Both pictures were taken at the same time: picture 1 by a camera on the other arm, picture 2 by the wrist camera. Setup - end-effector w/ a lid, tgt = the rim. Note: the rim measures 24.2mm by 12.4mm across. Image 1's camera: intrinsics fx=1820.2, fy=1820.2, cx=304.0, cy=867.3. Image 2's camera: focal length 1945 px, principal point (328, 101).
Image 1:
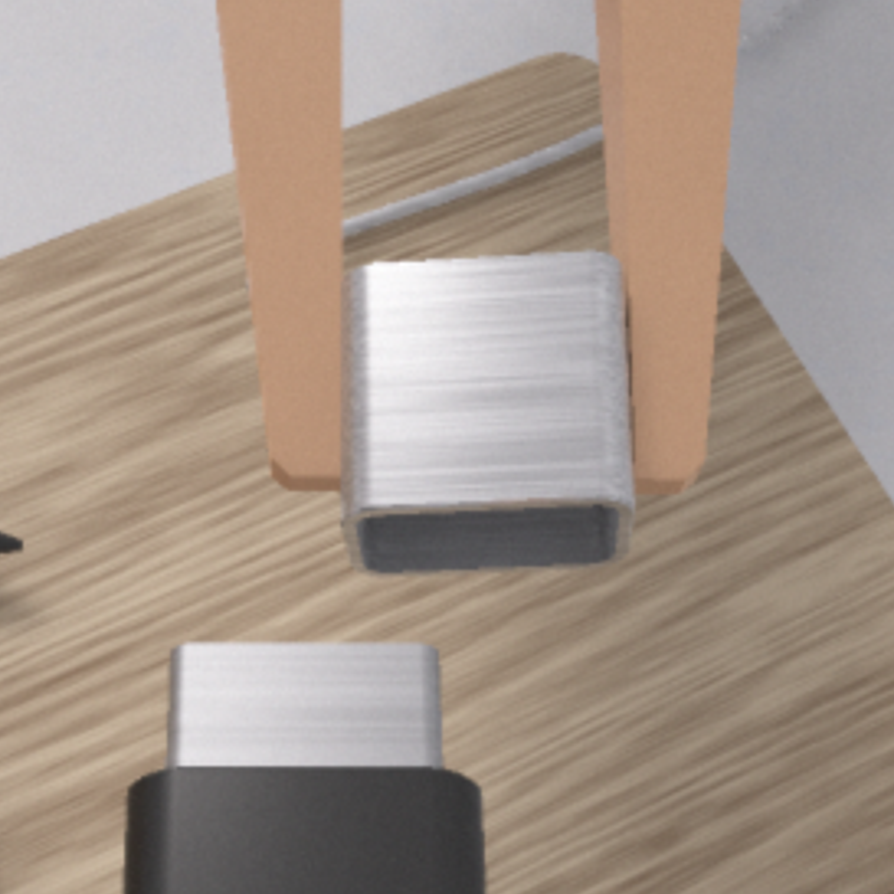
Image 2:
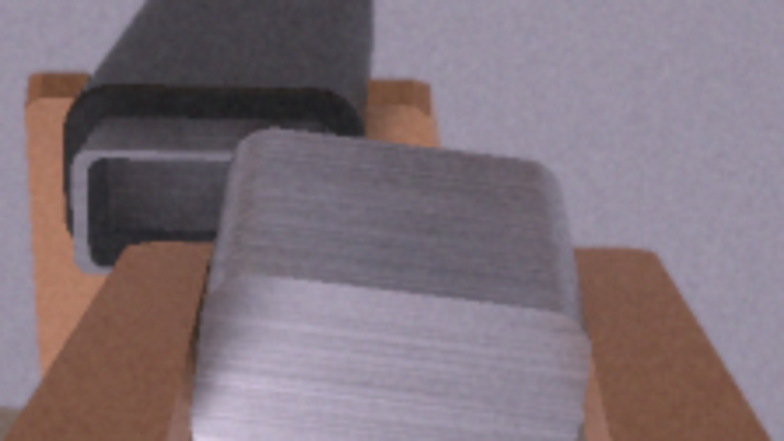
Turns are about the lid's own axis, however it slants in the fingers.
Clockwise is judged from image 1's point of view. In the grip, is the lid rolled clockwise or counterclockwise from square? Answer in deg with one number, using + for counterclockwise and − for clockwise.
7
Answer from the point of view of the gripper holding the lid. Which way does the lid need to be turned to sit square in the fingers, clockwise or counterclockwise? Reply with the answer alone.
Counterclockwise
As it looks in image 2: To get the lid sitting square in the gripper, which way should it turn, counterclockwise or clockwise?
Counterclockwise
